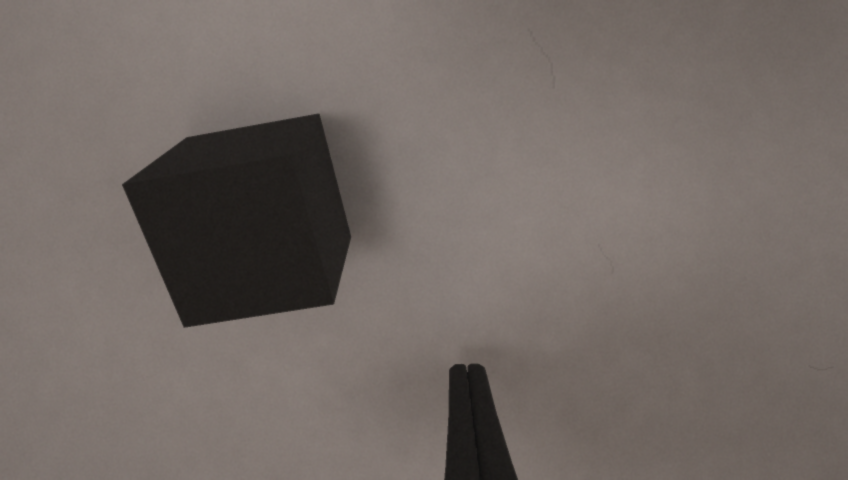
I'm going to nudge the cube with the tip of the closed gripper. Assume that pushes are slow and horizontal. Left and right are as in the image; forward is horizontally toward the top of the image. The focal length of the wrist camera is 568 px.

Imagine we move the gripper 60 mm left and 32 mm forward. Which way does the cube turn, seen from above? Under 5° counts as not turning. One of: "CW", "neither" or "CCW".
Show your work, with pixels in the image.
The push goes from (466, 371) to (159, 241).
In the image, it goes mostly left.
The center of mass is at (255, 214). Projected to the push's height, it's at (263, 203).
The push's line passes below the center of mass.
Pushing left, below the center of mass, turns it clockwise.
Answer: CW
